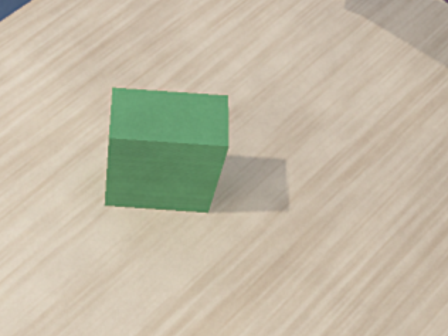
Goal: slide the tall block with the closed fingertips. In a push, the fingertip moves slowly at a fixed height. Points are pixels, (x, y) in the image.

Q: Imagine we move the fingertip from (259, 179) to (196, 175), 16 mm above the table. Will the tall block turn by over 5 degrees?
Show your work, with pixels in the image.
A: In the image, it goes mostly left.
The center of mass is at (162, 153). Projected to the push's height, it's at (159, 172).
The push's line passes through the center of mass.
Pushing left, through the center of mass, slides it with almost no turn.
Answer: No.
